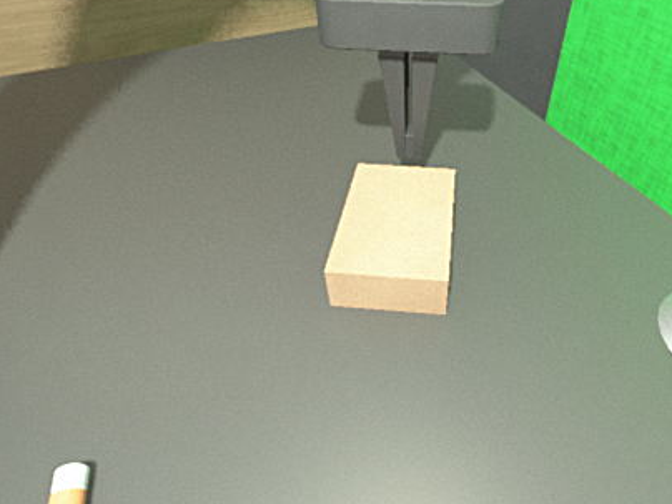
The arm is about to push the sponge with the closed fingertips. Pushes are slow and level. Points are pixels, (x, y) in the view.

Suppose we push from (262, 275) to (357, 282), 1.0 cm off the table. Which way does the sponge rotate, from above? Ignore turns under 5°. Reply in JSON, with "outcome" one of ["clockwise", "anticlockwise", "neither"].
{"outcome": "anticlockwise"}
